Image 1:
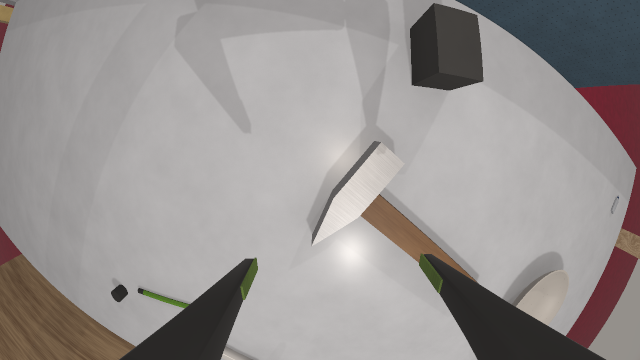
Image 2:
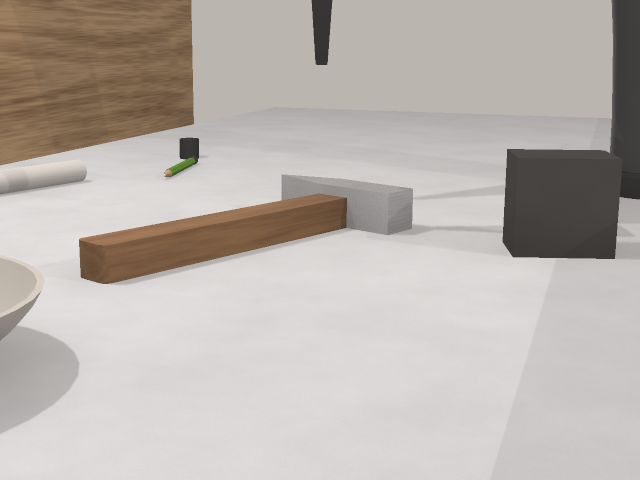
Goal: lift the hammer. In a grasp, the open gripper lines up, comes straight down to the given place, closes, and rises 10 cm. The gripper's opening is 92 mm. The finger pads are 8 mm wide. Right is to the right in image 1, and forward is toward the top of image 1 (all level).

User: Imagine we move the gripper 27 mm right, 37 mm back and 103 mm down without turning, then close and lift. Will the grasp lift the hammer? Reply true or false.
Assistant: false
